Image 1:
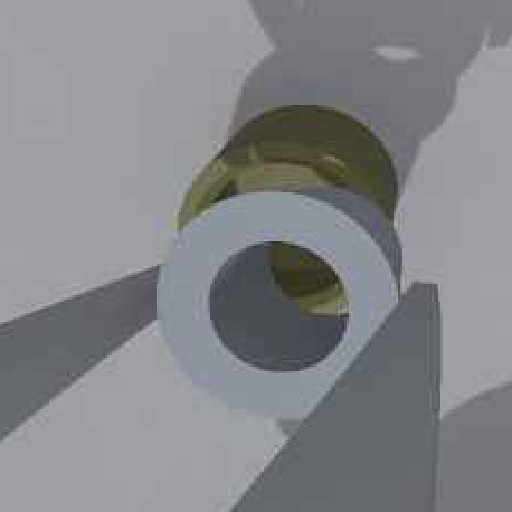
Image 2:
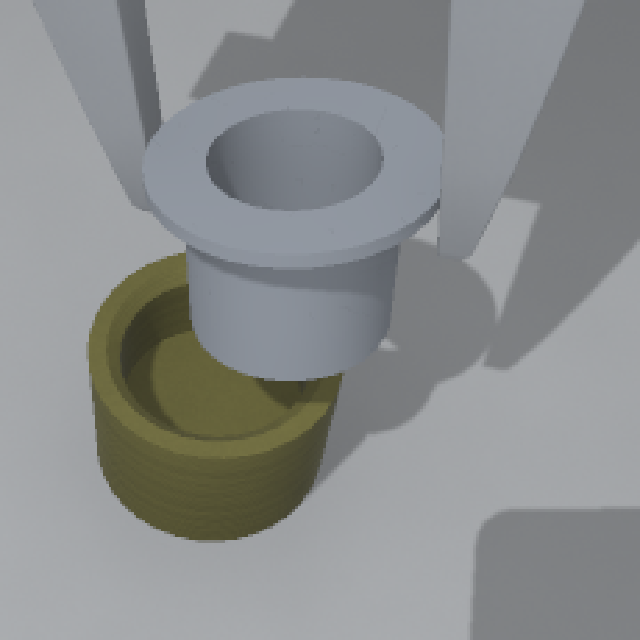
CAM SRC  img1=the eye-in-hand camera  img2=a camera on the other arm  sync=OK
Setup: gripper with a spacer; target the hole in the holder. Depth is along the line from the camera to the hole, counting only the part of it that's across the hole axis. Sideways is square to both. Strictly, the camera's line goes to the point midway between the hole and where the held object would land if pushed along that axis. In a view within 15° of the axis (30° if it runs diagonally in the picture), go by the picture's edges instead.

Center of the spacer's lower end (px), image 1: (327, 259)
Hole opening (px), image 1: (284, 237)
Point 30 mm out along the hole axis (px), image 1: (245, 313)
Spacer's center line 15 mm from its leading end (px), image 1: (300, 286)
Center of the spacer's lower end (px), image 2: (289, 310)
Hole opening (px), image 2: (215, 347)
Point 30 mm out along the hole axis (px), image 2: (225, 207)
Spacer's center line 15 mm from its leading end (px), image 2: (291, 223)
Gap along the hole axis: 12.5 mm
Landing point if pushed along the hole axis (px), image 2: (280, 362)
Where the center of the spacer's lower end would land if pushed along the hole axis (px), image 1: (337, 231)

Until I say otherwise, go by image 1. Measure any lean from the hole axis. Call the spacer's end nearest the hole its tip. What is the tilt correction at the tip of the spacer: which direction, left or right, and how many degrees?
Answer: Left, 10°

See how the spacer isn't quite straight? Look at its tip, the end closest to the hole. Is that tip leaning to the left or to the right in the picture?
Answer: Right

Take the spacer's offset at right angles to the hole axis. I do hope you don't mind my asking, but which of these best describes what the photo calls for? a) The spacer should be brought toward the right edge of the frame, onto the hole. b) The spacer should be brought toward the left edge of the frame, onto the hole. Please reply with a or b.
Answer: b

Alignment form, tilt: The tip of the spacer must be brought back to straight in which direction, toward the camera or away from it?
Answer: The tip must be brought back 4° toward the camera.

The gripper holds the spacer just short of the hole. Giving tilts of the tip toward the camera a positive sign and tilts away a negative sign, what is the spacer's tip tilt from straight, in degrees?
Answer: -4°

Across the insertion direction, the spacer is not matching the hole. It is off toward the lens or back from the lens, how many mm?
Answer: Toward the lens, 4.9 mm.
